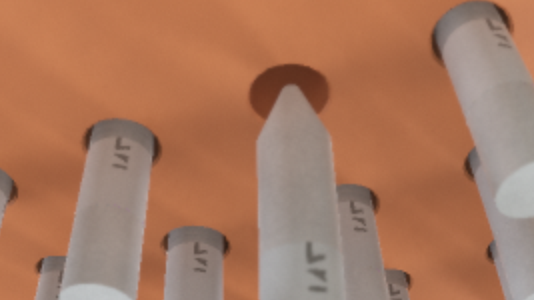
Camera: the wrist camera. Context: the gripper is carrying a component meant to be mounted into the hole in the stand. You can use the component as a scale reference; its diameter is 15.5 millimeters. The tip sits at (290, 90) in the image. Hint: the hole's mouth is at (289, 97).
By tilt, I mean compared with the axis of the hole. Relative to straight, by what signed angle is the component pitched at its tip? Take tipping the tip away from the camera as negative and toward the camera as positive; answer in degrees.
+11°
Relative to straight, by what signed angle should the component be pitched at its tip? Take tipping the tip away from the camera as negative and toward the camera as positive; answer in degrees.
-11°
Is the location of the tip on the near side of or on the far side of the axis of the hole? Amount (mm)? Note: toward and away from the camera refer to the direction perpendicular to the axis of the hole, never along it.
near side, 4 mm
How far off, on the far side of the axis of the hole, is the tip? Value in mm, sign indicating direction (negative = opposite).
-4
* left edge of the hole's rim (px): (249, 101)
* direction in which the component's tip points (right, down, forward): [0.00, -0.69, 0.72]
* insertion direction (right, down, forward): [0.00, -0.54, 0.84]
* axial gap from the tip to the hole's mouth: 3 mm
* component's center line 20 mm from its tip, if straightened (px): (297, 155)
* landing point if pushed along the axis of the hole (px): (290, 82)
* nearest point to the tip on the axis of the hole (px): (290, 105)
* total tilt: 11°
